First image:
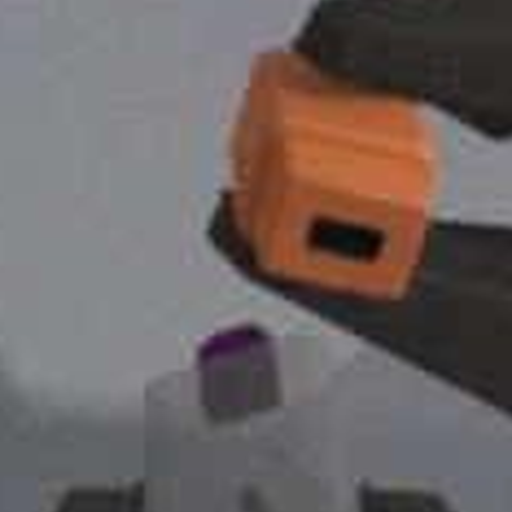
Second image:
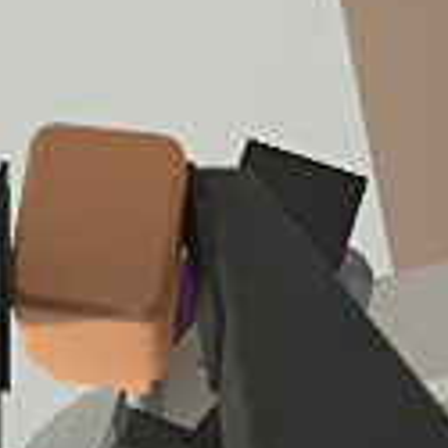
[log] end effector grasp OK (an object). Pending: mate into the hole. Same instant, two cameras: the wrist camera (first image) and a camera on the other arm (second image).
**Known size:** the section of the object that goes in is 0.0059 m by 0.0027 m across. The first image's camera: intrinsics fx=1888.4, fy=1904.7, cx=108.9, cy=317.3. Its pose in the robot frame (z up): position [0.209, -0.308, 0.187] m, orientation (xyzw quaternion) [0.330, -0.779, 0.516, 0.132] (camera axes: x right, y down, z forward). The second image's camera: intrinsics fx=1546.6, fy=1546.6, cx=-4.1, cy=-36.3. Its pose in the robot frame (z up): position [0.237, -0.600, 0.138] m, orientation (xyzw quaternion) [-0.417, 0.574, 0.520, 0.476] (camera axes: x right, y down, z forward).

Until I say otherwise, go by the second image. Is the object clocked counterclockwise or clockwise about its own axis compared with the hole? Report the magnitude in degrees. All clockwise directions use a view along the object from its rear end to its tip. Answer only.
Counterclockwise, 33 degrees
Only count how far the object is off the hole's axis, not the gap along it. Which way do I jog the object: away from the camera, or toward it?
toward
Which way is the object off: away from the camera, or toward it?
away
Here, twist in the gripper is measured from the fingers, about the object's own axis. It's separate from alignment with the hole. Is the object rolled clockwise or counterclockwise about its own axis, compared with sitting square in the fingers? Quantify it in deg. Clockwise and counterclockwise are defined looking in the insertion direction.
Counterclockwise, 20 degrees
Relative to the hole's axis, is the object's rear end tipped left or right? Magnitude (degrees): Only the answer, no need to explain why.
0 degrees
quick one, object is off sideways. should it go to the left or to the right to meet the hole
to the left
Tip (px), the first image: (235, 335)
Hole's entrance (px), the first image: (345, 240)
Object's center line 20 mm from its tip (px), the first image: (247, 482)
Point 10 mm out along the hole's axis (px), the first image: (356, 300)
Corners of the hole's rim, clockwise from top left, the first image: (314, 216), (386, 232), (375, 263), (304, 247)
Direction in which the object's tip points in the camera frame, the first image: [0.01, -0.51, 0.86]
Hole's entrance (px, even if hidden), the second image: (108, 318)
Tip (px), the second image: (180, 276)
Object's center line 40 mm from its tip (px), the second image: (180, 394)
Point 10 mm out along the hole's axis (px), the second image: (112, 353)
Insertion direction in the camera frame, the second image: [-0.10, -0.52, -0.85]
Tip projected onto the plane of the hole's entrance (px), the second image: (180, 238)
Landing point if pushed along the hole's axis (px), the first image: (230, 275)
